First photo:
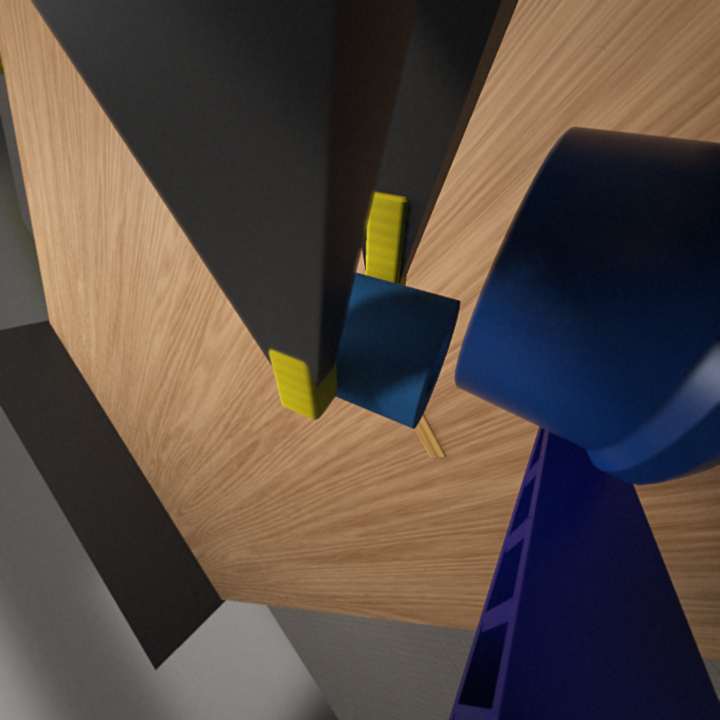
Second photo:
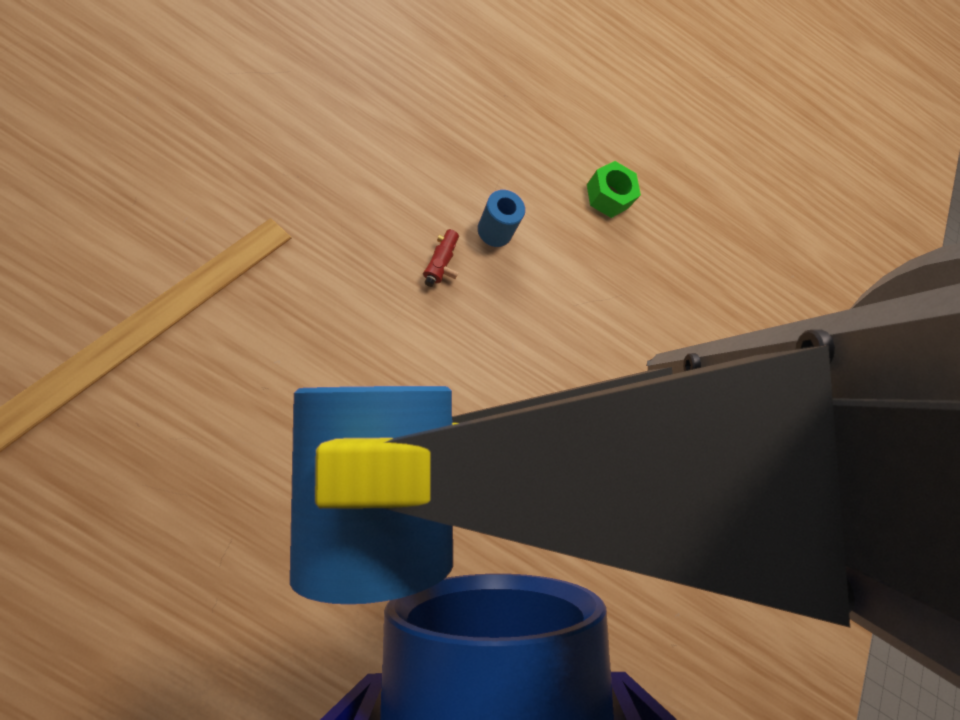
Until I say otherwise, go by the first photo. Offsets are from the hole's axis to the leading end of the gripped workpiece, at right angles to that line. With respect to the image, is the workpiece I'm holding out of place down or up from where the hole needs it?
down
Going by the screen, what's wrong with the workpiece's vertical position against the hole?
It's low
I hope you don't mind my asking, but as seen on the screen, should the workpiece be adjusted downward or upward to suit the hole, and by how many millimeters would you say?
Upward, 17 mm
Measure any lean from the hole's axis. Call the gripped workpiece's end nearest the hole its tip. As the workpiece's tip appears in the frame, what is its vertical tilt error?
Tip tilted up
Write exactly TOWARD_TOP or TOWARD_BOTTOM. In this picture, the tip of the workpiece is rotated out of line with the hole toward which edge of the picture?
TOWARD_TOP
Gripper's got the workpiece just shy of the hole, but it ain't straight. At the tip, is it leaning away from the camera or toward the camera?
Away
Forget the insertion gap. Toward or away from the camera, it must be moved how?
Toward the camera
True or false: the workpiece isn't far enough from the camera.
False
